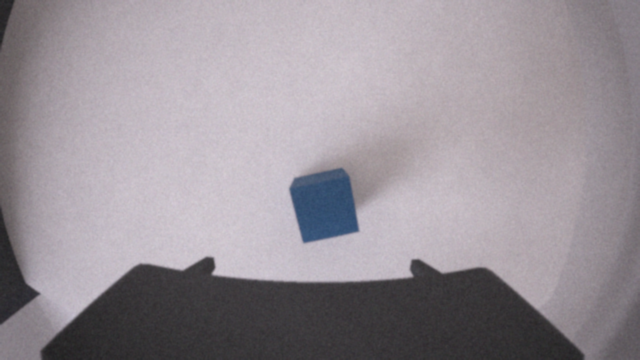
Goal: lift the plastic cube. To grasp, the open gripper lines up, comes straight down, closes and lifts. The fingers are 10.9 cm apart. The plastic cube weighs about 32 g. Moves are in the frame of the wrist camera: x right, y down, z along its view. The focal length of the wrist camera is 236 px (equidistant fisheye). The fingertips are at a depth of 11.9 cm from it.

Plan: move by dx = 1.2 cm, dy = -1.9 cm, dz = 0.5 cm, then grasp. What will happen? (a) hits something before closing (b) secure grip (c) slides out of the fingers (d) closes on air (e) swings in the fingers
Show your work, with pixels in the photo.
Open fingertips: (234, 229) and (428, 229)
Their height above the table: 3.8 cm
Way in: clear.
Between the pads: nothing. They close 0.6 cm short of it.
Answer: d

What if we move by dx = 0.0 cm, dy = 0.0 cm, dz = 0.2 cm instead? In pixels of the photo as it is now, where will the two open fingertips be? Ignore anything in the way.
(216, 261) and (409, 263)

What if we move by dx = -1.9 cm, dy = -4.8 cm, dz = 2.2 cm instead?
(199, 176) and (371, 178)

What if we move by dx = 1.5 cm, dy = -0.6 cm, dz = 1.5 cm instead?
(247, 247) and (424, 245)

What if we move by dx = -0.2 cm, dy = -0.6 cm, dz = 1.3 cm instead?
(220, 245) and (400, 248)

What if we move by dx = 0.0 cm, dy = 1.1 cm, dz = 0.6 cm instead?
(220, 275) and (405, 277)

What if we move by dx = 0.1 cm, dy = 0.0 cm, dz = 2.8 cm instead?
(234, 248) and (397, 250)

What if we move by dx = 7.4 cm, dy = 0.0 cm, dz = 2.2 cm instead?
(346, 254) and (487, 243)
